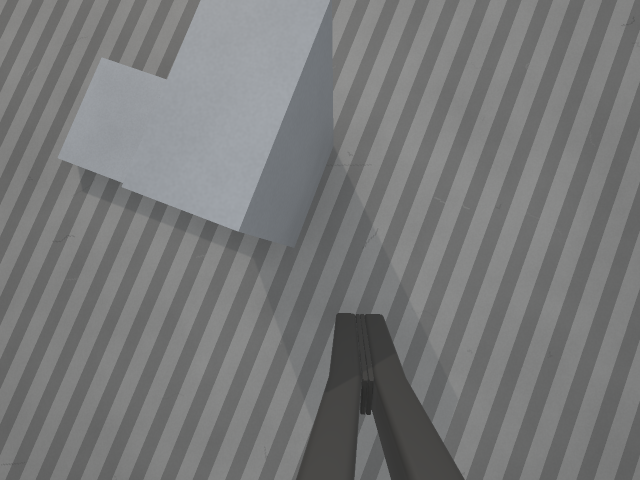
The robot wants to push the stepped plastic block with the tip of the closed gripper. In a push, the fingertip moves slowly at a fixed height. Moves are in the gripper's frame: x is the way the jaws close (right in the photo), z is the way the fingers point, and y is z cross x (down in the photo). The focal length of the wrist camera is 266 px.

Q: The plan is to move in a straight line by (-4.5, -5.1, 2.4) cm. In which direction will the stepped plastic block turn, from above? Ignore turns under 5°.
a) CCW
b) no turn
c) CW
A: c

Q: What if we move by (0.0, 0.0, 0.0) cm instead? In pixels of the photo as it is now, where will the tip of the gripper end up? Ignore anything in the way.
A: (358, 329)
